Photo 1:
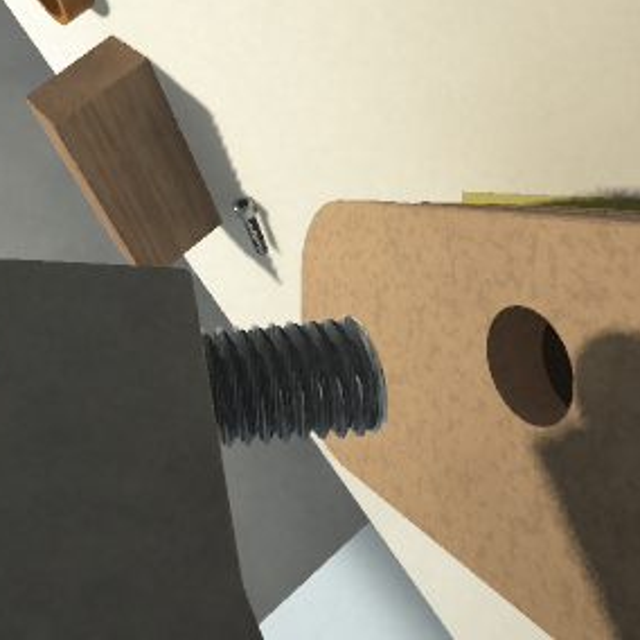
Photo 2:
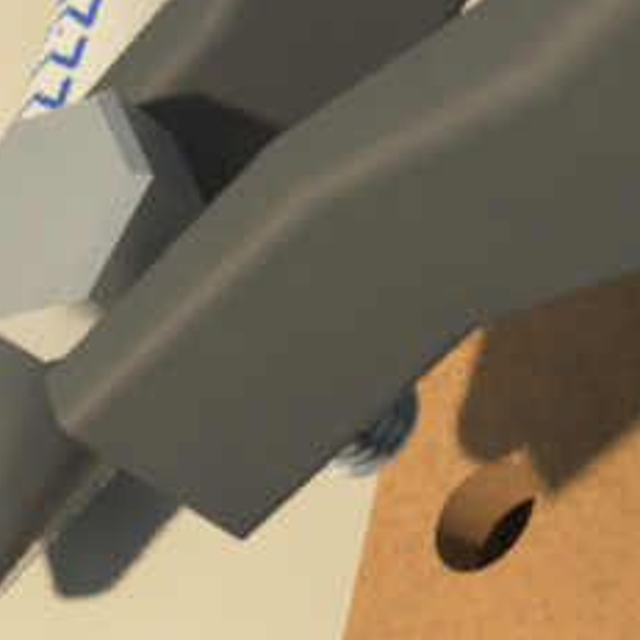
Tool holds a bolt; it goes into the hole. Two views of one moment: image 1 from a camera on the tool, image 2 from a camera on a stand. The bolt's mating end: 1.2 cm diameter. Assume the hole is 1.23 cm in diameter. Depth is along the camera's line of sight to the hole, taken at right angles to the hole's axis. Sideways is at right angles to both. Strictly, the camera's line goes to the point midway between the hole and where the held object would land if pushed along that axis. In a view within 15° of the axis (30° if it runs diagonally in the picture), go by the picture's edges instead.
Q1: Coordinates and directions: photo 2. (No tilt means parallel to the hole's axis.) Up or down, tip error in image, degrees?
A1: Up 2°
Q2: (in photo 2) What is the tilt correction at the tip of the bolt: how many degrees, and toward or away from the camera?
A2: 11° toward the camera
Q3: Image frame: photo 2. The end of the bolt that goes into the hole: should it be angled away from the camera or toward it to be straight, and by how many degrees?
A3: Toward the camera, 11°
